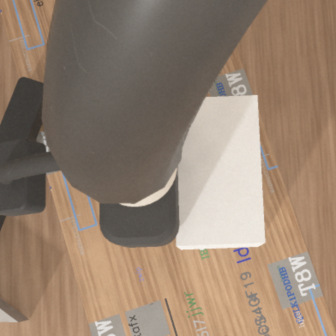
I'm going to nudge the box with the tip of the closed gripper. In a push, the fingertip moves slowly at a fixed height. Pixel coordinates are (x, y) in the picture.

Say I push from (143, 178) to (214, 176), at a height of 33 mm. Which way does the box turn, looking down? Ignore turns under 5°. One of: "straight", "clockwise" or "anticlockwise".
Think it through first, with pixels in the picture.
In the picture, it goes mostly right.
The center of mass is at (217, 176).
The push's line passes through the center of mass.
Pushing right, through the center of mass, slides it with almost no turn.
Answer: straight
